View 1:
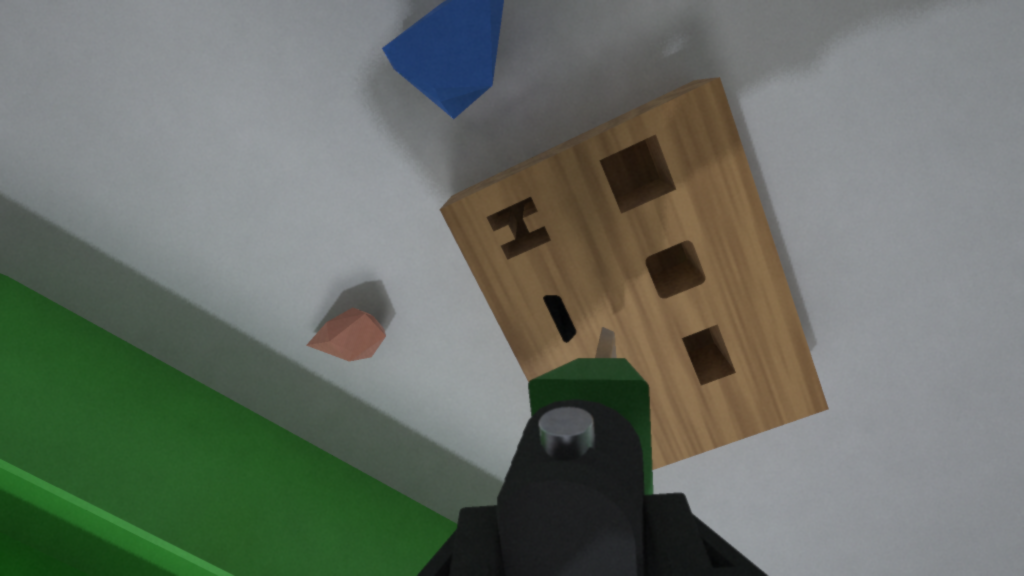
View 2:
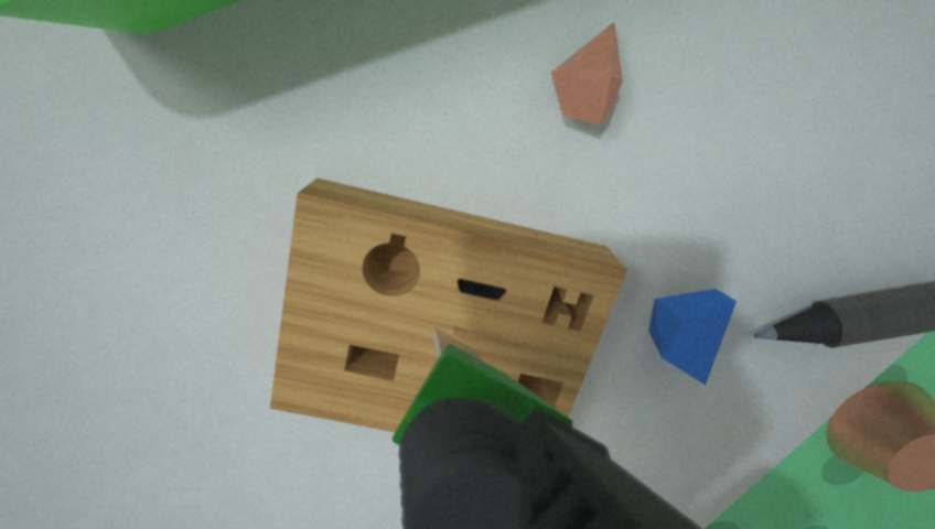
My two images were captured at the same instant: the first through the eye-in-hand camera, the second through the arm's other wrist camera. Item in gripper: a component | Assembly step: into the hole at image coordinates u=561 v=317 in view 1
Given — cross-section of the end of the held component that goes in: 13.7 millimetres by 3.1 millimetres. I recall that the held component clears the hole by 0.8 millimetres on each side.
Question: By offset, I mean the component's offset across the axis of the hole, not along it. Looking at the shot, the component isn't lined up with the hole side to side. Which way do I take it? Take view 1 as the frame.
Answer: Left
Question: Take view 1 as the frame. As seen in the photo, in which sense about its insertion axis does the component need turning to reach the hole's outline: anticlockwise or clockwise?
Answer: anticlockwise
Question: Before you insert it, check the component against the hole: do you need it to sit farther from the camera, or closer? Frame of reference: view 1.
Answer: Closer
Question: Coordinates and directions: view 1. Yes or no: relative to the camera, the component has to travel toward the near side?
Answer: Yes
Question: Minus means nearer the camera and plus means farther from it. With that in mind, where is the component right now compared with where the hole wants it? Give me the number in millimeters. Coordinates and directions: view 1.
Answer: +3.8 mm
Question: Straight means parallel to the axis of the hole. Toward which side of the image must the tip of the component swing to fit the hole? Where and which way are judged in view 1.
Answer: Left
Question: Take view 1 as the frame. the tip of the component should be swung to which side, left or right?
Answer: left
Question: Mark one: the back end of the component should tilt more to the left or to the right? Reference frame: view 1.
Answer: right
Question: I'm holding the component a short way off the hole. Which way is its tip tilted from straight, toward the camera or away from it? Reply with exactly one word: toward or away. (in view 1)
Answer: away
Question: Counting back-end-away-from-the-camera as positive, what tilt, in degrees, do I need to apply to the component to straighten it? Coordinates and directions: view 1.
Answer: 3 degrees
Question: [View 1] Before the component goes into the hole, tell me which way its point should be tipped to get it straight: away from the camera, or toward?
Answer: Toward
